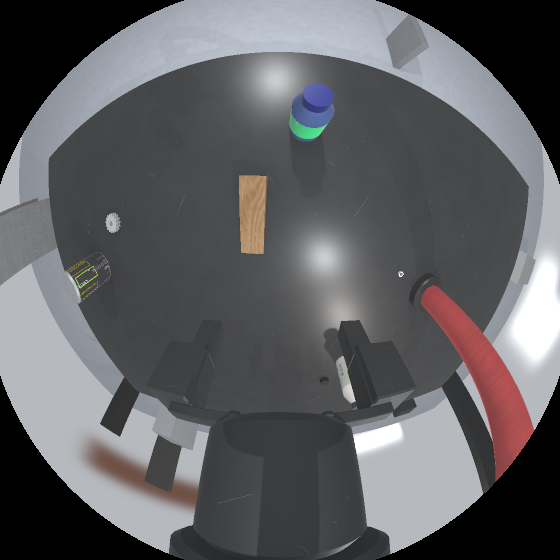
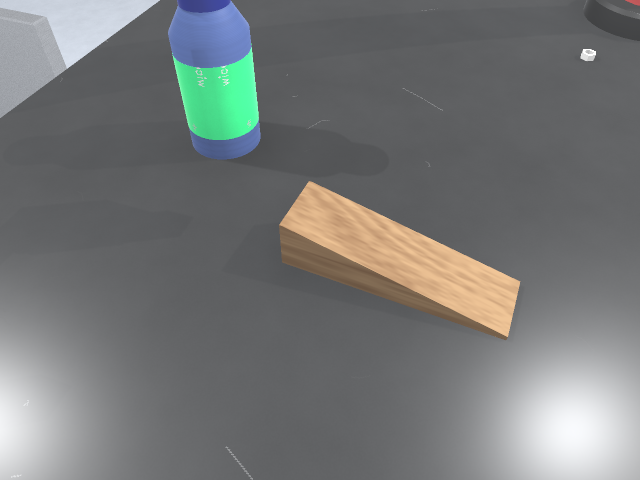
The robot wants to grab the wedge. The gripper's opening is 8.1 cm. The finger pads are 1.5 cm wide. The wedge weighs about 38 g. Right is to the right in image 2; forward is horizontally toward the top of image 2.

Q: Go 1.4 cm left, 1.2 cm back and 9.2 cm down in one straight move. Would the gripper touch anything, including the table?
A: No.
